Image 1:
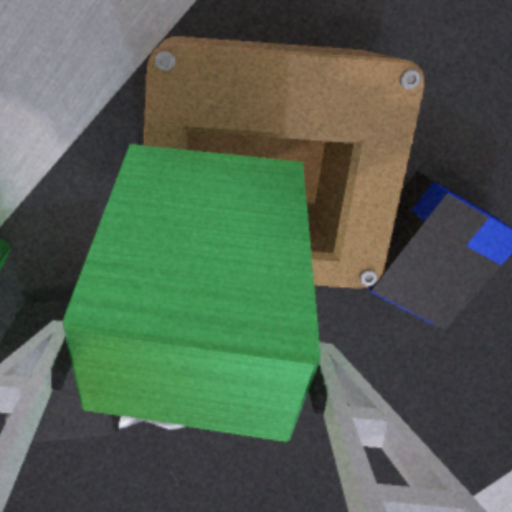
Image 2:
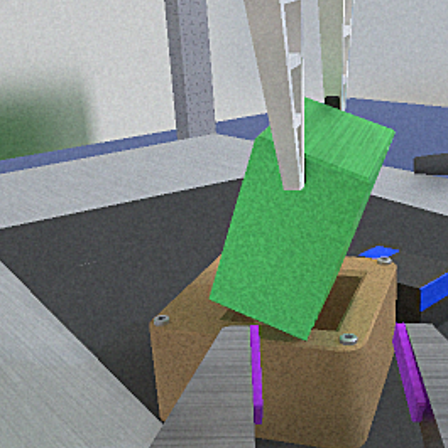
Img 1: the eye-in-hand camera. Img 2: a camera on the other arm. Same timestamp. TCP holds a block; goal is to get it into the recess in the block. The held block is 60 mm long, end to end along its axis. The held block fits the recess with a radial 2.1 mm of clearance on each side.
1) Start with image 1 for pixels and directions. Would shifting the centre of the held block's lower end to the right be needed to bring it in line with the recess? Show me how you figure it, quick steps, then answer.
Leading end at (211, 196), recess at (264, 196)
Gap along the axis ≈ 10.0 mm
Pushed straight in, it lands at (210, 185)
Its miss has a component of 49.7 px to the left
Scale that way ≈ 3.1 px/mm
Offset = 49.7 / 3.1 = 16.0 mm
Answer: Yes
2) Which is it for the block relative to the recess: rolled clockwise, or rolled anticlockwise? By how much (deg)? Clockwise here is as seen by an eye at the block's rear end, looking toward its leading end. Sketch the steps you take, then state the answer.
Across its leading end, its midline runs from (136, 188) to (289, 205)
Matched to the recess, that would run from (136, 187) to (288, 206)
So it's rolled about 1° anticlockwise
Answer: Anticlockwise, 1°
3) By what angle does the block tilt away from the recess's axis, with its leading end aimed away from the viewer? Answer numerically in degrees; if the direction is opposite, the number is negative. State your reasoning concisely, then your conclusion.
Leading end at (211, 196)
50 mm back along its center line: (191, 345)
If it were straight, that would be at (221, 285)
The difference has a component of 62.3 px away from the viewer
At about 4.06 px/mm, that's 62.3 / 4.06 = 15.3 mm
Its rear end leans asin(15.3 / 50) = 18° that way, so its leading end points toward the viewer
Answer: -18
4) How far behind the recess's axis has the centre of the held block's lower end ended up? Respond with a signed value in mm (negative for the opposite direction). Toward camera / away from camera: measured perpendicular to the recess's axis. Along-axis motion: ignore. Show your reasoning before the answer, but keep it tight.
Image 1: leading end at (211, 196), recess at (264, 196)
Image 2: leading end at (277, 286), recess at (298, 293)
Let g be the gap along the axis, d the offset away from image 1's camera, and s the offset to the right in image 1
s ≈ -16.0 mm
In image 1 it looks -5.6 mm out along the axis: 0.39 g + 0.91 d + 0.12 s = -5.6
In image 2 it looks 2.7 mm out along the axis: 0.92 g + 0.02 d + 0.39 s = 2.7
Solving: g = 9.9 mm, d = -8.3 mm
Answer: -8.3
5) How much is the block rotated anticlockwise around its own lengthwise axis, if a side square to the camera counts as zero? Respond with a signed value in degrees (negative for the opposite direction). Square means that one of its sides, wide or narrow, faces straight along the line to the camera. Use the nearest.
2
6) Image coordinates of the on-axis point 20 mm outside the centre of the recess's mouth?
(274, 222)
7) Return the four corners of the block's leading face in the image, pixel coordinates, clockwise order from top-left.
(134, 145), (298, 162), (280, 242), (137, 225)
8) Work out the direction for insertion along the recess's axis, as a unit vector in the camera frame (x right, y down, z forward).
[0.02, -0.30, 0.95]
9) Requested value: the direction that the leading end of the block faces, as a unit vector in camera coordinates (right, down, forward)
[0.14, -0.62, 0.78]
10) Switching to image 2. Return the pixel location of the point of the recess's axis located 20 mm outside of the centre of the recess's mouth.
(297, 244)
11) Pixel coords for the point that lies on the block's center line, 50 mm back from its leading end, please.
(321, 161)
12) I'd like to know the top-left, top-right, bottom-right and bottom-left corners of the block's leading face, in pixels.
(255, 242), (334, 274), (303, 340), (211, 300)
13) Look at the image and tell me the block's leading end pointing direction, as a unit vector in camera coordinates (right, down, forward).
[-0.25, 0.80, 0.54]
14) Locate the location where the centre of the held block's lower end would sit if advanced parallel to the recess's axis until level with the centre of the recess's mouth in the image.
(278, 312)
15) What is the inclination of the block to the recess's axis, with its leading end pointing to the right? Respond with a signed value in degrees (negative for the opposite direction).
-18
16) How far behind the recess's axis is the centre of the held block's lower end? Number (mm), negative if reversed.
-16.4
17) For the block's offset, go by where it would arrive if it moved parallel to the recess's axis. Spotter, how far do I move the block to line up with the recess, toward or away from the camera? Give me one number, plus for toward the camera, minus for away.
-16.4 mm
